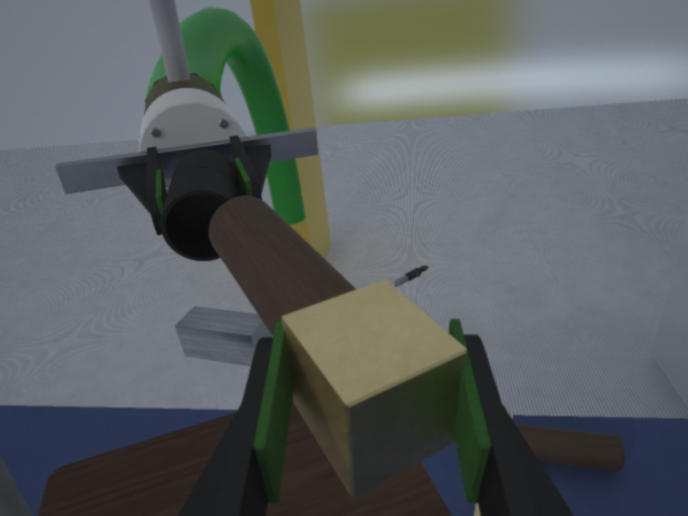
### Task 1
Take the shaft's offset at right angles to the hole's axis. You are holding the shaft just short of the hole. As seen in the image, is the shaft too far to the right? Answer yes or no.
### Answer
Yes
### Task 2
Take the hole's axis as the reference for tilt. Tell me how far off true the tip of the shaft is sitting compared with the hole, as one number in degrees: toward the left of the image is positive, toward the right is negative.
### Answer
16°
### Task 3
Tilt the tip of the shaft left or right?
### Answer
Right
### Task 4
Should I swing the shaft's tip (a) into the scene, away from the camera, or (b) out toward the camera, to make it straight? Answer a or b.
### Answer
b
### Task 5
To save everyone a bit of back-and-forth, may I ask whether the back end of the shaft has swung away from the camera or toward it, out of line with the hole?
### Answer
Toward
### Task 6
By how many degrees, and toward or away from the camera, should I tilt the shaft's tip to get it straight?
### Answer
3 degrees, toward the camera.
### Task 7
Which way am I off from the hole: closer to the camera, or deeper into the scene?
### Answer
Closer to the camera.
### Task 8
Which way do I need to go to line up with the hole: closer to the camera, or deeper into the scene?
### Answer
Deeper into the scene.
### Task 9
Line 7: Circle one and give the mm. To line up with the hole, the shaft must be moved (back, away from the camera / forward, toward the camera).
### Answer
Back, away from the camera, 2.3 mm
